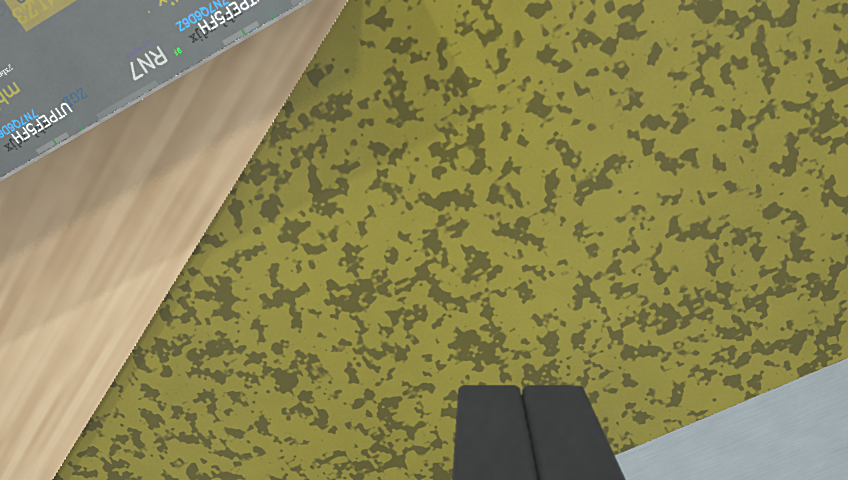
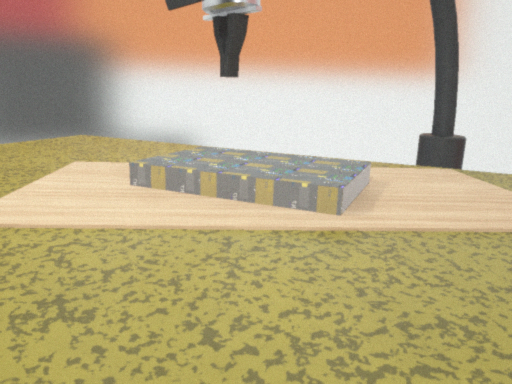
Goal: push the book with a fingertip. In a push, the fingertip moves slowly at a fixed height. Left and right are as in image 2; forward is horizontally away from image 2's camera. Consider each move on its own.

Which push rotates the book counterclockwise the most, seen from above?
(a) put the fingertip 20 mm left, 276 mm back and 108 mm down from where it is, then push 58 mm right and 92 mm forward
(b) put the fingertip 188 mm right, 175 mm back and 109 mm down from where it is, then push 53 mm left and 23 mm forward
(b)

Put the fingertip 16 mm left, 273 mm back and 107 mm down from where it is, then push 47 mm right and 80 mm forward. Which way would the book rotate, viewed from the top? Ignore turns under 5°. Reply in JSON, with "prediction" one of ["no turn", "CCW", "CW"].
{"prediction": "no turn"}

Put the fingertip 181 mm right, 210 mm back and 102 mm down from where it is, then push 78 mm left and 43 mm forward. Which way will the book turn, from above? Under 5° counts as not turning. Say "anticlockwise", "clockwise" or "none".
anticlockwise

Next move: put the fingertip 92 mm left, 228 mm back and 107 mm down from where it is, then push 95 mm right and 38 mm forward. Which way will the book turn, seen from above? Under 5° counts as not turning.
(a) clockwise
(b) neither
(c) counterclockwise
a

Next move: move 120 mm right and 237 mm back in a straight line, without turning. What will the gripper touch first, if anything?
Nothing

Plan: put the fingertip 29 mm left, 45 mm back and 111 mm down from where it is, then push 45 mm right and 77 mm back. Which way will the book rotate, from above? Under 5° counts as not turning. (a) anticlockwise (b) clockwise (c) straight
a

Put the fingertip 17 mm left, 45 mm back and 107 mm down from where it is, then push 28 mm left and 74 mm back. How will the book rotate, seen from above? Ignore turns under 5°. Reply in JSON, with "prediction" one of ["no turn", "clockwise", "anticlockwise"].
{"prediction": "anticlockwise"}

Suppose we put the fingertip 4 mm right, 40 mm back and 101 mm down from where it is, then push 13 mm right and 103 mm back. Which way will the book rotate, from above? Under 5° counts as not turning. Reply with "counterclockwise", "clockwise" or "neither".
counterclockwise

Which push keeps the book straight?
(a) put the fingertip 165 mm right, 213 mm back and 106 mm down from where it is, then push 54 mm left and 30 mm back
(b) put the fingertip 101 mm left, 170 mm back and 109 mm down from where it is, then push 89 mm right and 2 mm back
(b)
